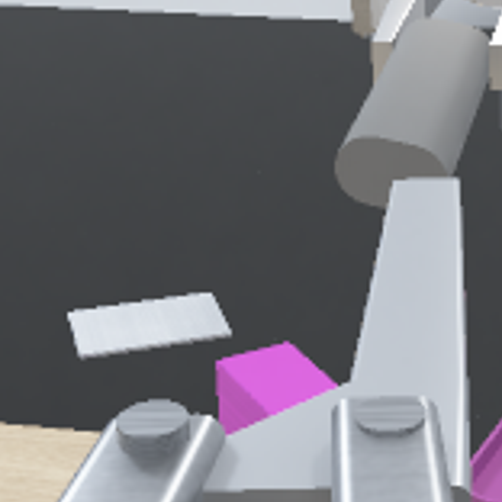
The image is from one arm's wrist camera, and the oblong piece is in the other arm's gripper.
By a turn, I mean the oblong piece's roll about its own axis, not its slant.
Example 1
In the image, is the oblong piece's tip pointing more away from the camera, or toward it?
toward
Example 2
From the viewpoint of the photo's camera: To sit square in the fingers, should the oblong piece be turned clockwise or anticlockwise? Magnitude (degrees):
11° anticlockwise
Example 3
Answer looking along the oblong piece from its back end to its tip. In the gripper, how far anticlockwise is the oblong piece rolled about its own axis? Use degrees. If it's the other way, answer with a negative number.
11
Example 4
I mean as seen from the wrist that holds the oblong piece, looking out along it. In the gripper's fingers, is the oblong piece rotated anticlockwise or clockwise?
anticlockwise
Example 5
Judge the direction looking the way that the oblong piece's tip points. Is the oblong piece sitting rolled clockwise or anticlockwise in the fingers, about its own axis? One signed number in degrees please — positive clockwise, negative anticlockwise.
-11
